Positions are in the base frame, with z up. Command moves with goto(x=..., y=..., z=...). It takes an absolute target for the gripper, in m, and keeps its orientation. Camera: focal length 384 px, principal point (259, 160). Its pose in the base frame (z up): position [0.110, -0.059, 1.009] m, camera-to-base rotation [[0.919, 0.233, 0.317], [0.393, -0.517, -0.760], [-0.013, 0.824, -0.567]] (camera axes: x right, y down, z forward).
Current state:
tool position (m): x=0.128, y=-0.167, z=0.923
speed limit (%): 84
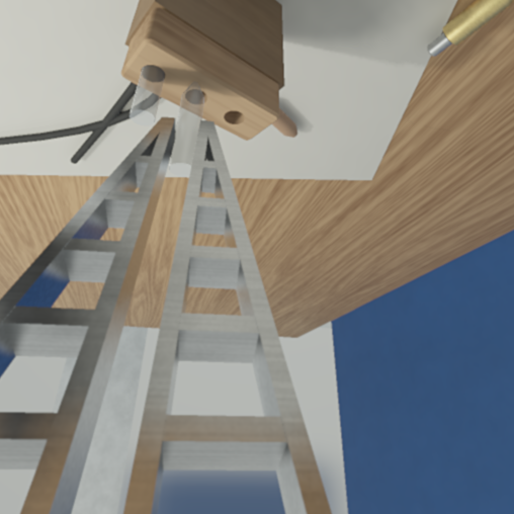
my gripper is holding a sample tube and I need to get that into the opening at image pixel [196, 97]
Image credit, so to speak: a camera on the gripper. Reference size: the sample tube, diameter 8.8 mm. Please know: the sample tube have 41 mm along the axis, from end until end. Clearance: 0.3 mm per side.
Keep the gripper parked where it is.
goto(x=0.128, y=-0.167, z=0.923)
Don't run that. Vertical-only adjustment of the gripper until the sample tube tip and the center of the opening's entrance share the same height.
goto(x=0.128, y=-0.167, z=0.923)
